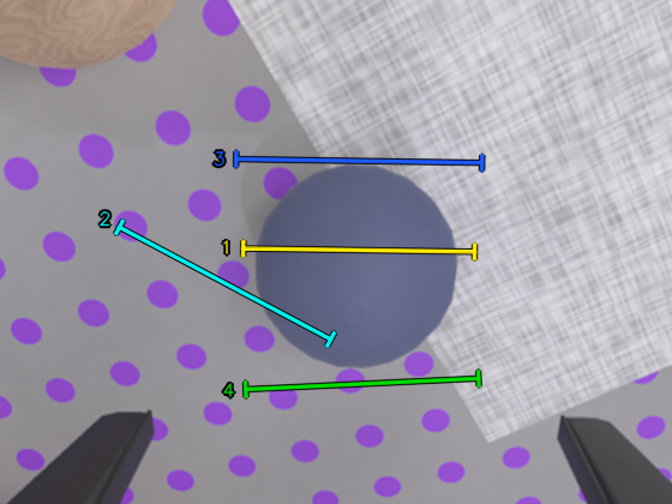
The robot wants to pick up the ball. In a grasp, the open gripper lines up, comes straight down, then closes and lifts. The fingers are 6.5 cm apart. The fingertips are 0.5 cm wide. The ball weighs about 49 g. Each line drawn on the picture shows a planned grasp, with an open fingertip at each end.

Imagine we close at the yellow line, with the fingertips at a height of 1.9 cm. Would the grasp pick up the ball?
Yes
